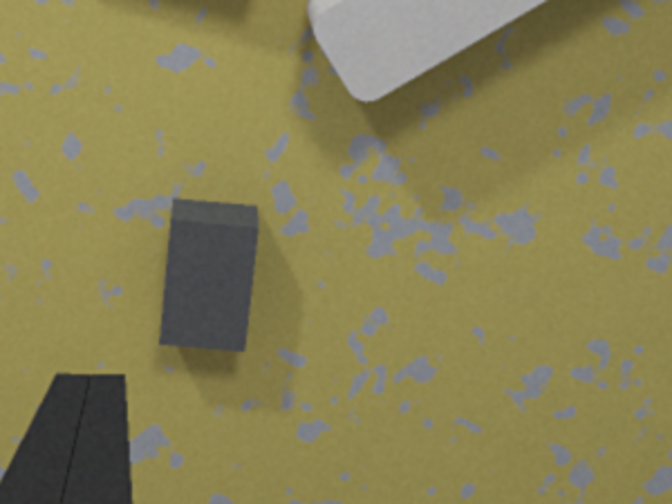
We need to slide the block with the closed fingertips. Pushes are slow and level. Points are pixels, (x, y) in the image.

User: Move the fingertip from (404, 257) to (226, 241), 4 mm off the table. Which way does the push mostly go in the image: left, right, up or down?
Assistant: left

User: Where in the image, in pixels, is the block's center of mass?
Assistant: (208, 274)

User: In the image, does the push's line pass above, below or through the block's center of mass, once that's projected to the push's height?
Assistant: Above it

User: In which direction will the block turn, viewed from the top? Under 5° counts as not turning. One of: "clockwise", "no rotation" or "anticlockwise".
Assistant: anticlockwise
